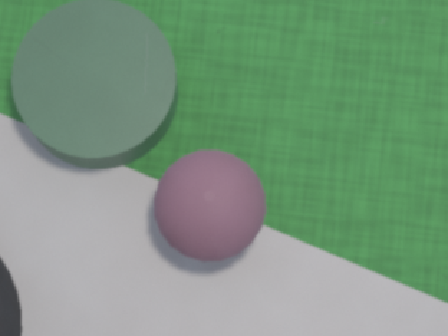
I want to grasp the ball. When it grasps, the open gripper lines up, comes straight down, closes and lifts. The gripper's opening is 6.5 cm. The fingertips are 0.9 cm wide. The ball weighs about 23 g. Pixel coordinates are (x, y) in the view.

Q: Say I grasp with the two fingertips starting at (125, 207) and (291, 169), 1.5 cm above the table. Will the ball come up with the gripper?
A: Yes
